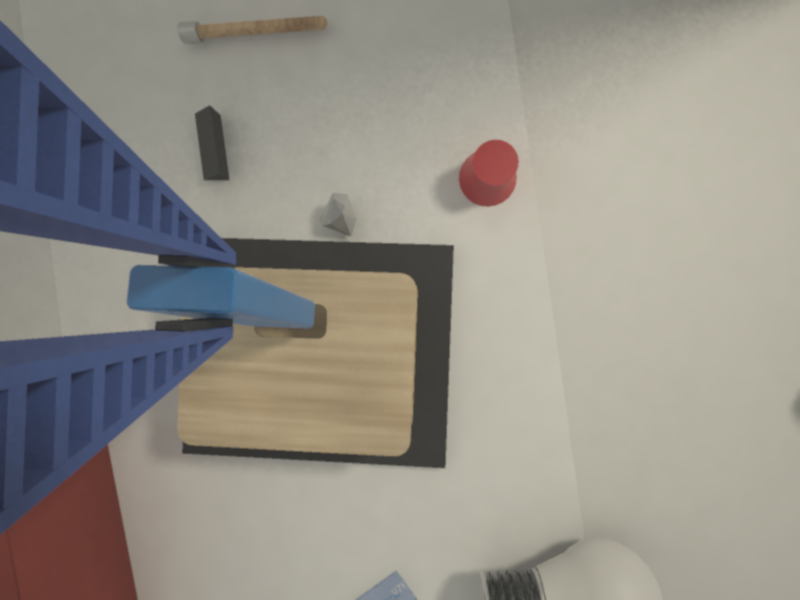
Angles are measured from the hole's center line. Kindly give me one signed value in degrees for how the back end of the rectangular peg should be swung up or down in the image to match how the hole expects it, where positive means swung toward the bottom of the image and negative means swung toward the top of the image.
+6°
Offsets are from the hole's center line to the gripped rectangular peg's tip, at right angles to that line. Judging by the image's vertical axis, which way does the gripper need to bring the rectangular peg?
Down
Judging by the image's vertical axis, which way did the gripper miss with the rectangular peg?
Up
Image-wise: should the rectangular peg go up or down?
Down
